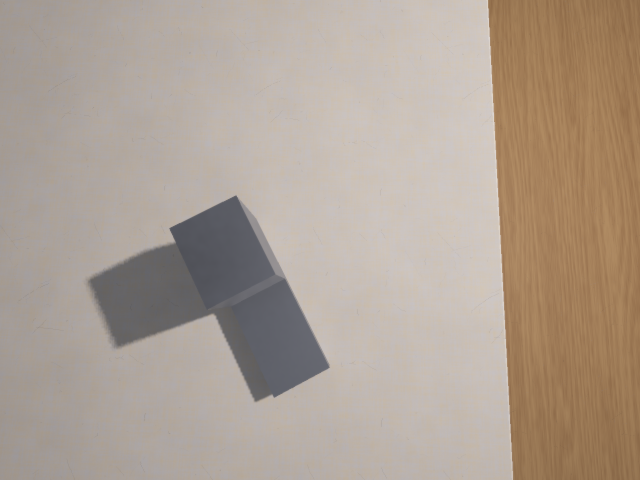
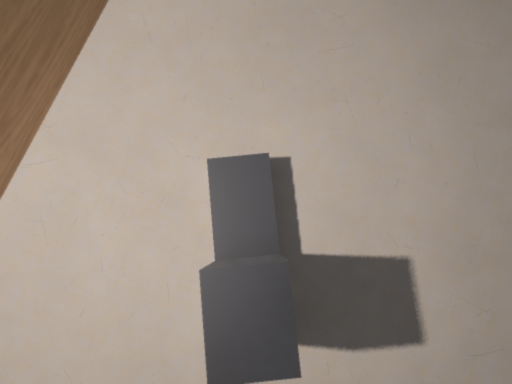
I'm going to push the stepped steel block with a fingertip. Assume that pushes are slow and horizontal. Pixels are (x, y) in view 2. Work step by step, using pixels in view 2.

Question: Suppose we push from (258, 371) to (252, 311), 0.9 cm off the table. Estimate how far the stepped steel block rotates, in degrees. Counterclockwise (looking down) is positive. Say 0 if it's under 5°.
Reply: Center of mass: (248, 282)
The line of the push goes through the center of mass.
That leaves almost no lever to turn it.
Answer: 0
